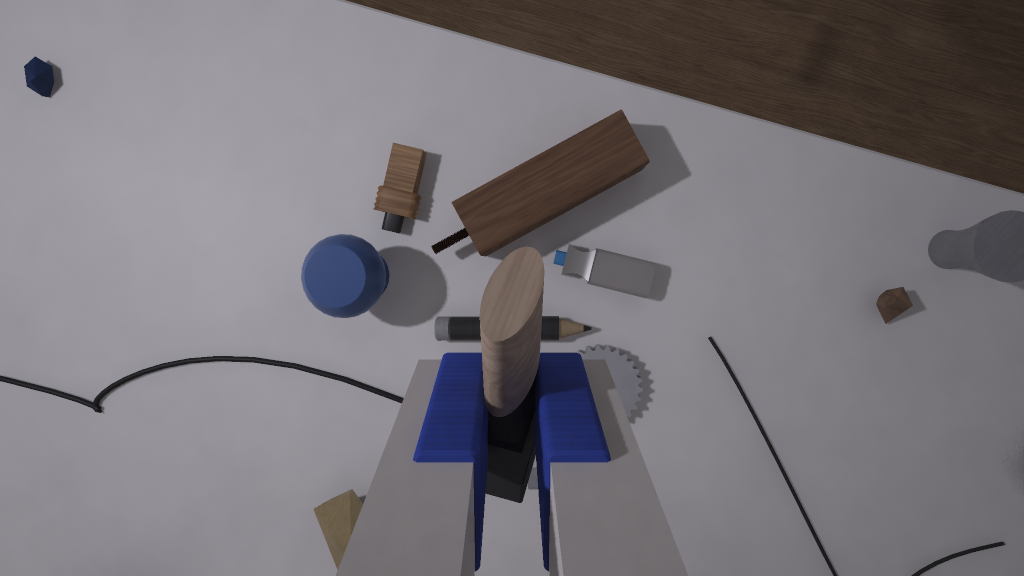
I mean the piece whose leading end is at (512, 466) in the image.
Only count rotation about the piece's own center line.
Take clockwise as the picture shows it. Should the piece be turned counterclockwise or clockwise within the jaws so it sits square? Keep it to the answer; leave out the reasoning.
counterclockwise
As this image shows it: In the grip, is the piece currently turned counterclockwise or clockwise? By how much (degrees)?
clockwise, 16°
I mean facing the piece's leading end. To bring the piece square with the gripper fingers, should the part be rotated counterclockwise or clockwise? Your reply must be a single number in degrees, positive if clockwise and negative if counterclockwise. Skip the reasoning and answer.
16
